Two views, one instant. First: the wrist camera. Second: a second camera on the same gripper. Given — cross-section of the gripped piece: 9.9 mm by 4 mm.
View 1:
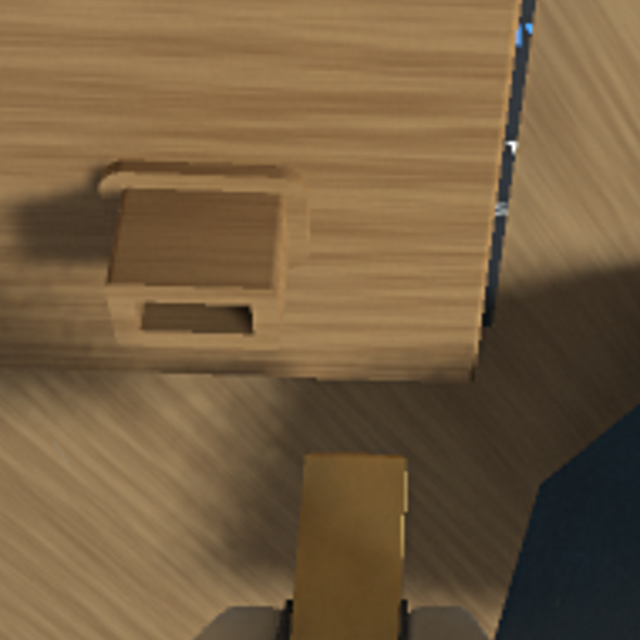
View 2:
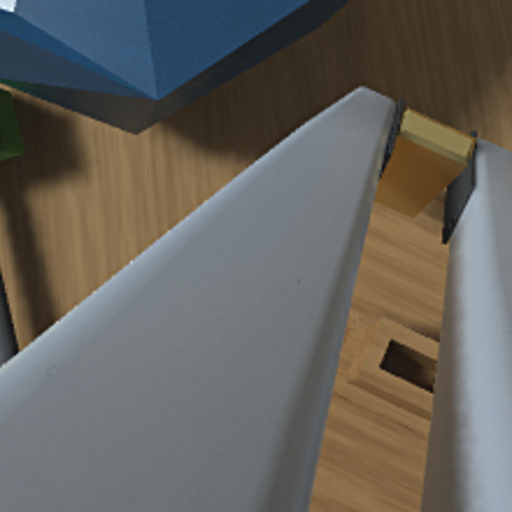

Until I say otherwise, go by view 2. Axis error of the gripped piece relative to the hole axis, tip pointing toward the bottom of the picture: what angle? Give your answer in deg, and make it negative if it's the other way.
4.1
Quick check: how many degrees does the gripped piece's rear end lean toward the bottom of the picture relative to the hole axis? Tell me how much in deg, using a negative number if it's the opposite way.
-4.1
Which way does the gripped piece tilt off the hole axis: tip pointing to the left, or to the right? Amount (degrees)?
Left, 2.5°
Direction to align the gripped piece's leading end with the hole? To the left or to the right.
Right
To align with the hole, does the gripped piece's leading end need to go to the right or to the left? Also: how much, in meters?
Right, 0.0058 m
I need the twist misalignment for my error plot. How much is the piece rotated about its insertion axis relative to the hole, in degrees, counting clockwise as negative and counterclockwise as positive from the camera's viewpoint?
2.9°
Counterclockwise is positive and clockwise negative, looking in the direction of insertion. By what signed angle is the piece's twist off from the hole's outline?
+2.9°
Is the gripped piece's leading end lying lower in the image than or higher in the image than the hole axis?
Higher
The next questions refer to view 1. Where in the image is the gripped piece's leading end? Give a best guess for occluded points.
(356, 459)
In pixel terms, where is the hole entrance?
(194, 318)
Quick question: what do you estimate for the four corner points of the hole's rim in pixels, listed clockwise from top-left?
(133, 301), (251, 305), (253, 334), (139, 330)
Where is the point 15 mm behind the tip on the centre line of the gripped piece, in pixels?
(348, 601)
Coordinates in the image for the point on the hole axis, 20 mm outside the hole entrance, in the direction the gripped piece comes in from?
(168, 516)
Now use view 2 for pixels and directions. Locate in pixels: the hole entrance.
(416, 368)
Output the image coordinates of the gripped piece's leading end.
(386, 194)
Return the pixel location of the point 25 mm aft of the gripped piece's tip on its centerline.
(434, 141)
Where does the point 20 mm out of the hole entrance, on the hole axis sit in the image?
(452, 359)
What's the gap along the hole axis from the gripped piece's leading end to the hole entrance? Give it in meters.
0.0018 m
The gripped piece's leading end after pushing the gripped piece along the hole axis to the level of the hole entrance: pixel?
(384, 197)
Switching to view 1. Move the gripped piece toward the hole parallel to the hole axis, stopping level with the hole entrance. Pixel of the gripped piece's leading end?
(357, 444)
